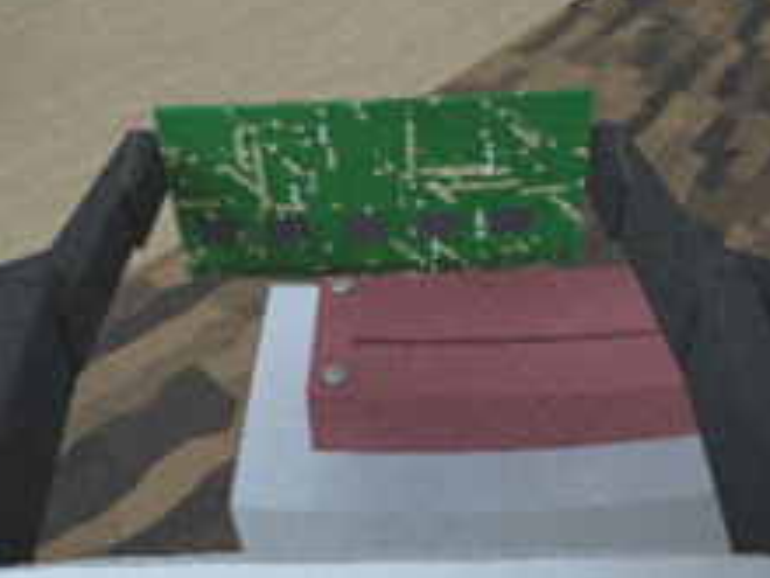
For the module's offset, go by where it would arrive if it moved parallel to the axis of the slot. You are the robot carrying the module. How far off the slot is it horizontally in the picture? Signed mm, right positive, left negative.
-32.4 mm

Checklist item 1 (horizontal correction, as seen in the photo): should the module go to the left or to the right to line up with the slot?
Right

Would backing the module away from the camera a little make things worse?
No

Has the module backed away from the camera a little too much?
No

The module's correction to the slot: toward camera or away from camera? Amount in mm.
Away from camera, 4.6 mm.

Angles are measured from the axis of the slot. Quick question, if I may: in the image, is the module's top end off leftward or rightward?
It is off 2.2° leftward.

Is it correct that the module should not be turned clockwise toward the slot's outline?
No

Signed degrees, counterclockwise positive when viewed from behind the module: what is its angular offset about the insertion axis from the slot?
+2.1
